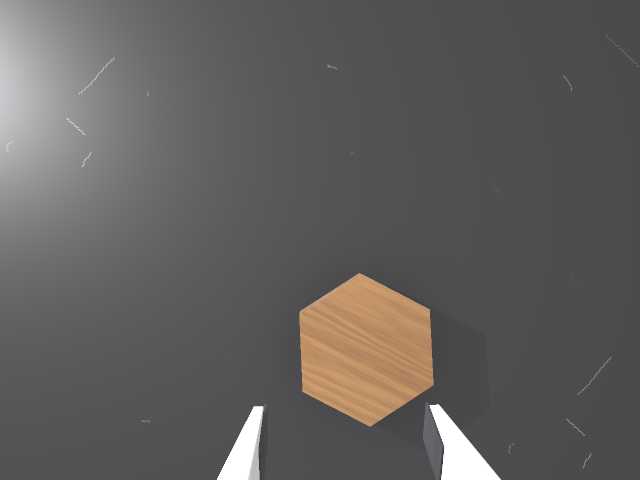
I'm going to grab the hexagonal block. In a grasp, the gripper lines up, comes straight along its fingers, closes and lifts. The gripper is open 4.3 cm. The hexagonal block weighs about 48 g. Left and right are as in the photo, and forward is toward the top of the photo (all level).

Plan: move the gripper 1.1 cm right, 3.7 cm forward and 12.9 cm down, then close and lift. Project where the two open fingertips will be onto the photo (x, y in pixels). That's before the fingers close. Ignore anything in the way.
(307, 270) and (388, 270)

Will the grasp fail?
Yes.
